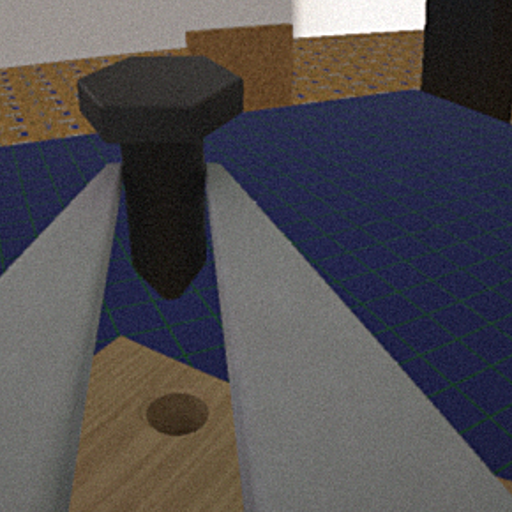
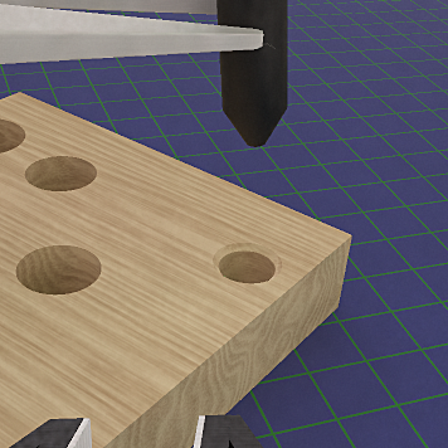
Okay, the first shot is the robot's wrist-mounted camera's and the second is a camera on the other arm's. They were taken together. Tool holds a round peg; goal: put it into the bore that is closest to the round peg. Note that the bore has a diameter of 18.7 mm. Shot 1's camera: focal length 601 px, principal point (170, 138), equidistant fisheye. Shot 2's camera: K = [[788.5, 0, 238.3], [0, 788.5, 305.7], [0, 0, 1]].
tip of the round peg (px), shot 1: (171, 292)
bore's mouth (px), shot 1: (177, 408)
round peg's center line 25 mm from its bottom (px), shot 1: (166, 210)
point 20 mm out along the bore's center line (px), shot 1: (174, 358)
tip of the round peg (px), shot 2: (256, 142)
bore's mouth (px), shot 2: (247, 262)
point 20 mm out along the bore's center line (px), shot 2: (252, 210)
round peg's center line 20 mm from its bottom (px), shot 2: (254, 76)
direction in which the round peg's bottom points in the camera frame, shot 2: [0.04, 0.78, 0.62]
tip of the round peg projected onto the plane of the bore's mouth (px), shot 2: (244, 262)
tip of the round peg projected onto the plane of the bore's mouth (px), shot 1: (176, 411)
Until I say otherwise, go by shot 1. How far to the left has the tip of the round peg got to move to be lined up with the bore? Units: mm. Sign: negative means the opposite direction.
0
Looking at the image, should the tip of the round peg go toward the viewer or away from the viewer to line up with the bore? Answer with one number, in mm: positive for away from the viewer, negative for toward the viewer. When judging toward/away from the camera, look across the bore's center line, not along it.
1
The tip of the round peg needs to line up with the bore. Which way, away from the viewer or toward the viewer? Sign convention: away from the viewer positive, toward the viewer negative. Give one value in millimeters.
1
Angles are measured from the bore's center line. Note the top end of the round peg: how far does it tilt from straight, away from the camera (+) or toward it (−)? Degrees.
-7°
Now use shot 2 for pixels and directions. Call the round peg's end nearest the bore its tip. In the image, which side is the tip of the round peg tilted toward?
Right
